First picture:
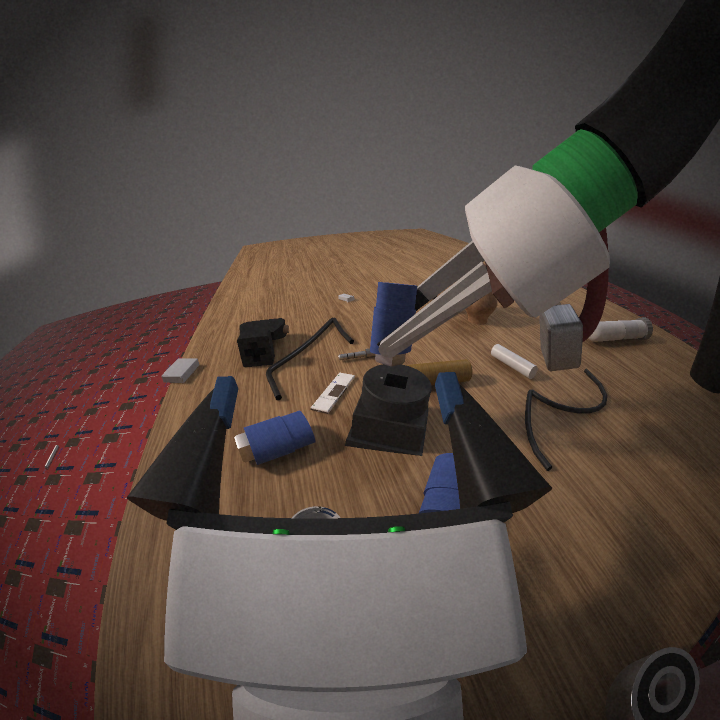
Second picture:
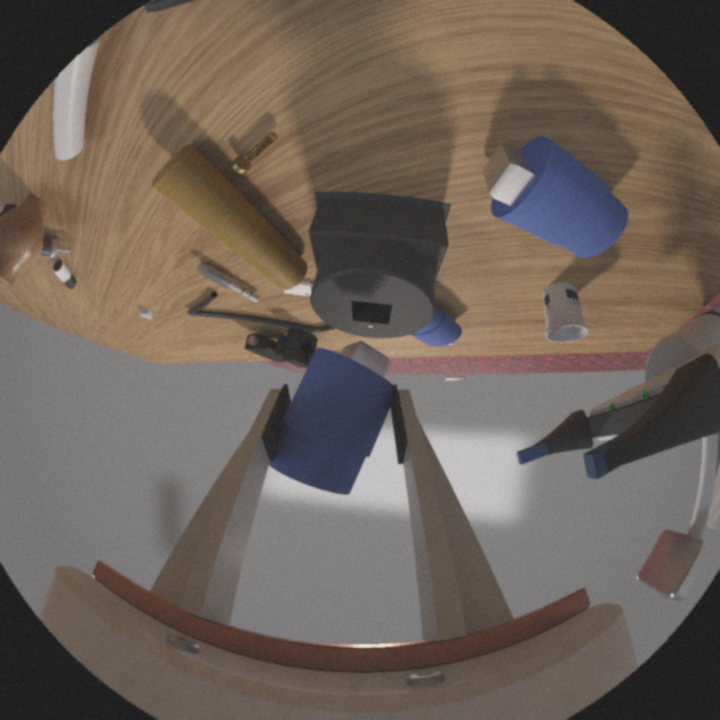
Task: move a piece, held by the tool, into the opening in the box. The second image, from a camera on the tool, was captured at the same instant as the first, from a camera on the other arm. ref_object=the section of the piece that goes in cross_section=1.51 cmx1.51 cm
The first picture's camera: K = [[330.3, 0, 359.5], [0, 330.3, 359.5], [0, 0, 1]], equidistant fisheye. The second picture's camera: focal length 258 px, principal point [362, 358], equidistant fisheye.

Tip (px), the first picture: [389, 363]
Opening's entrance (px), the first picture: [396, 381]
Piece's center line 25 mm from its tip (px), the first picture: [393, 328]
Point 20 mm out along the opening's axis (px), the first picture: [399, 357]
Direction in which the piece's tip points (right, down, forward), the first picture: [-0.09, 0.96, 0.25]
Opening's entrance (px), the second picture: [371, 313]
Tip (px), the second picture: [367, 351]
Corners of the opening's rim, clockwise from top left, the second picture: [351, 300], [392, 304], [388, 324], [352, 320]
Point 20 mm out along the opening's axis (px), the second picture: [365, 359]
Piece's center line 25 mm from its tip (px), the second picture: [342, 407]
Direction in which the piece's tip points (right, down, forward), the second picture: [0.39, -0.88, 0.29]
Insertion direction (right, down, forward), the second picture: [0.11, -0.93, 0.36]
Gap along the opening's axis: 14.1 mm
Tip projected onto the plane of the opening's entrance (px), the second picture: [370, 321]
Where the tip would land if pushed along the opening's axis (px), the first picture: [387, 379]
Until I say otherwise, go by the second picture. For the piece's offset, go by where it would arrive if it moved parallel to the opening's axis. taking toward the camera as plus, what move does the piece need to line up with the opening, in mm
+6.4 mm
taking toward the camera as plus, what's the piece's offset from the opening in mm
-6.4 mm
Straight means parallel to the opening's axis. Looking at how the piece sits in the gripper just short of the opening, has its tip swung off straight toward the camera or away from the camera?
Its tip has swung 3° toward the camera.
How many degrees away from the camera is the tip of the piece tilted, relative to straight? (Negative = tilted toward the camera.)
-3°
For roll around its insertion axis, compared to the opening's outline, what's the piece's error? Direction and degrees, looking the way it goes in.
Clockwise 31°
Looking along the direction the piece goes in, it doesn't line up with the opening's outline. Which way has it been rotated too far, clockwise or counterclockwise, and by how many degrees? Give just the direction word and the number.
clockwise 31
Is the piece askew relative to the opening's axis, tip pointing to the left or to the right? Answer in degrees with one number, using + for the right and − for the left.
16
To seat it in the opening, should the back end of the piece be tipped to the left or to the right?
right
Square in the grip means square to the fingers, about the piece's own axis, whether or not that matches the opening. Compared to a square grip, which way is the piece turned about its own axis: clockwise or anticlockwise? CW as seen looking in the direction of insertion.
Clockwise
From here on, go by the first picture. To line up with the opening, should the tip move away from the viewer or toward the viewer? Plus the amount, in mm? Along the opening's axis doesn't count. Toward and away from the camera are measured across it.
0.5 mm toward
